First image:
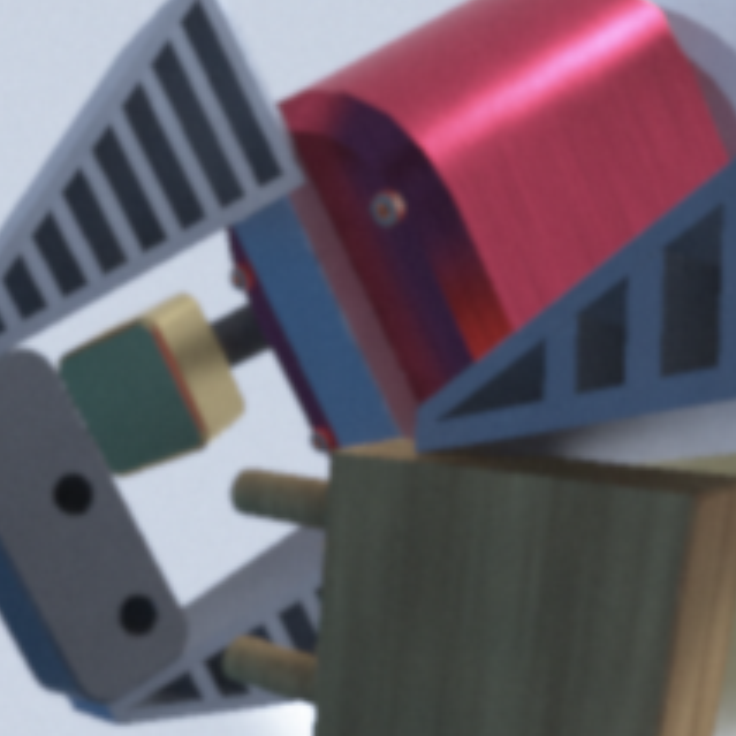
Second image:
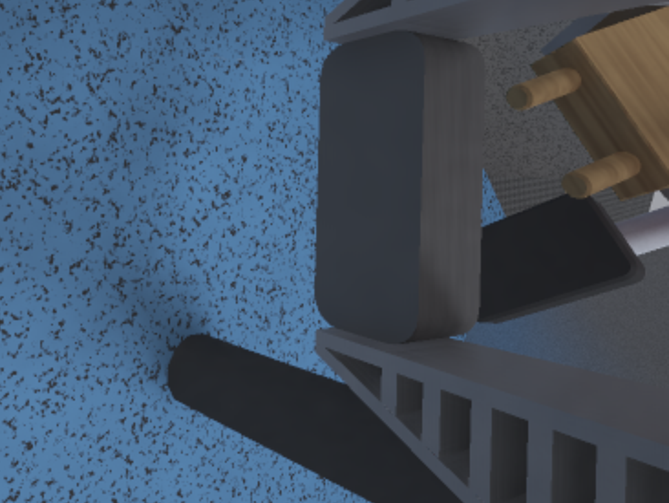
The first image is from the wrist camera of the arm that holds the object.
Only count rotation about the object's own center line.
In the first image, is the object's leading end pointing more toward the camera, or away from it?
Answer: Away
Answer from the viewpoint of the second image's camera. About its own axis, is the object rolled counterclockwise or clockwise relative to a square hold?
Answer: Clockwise
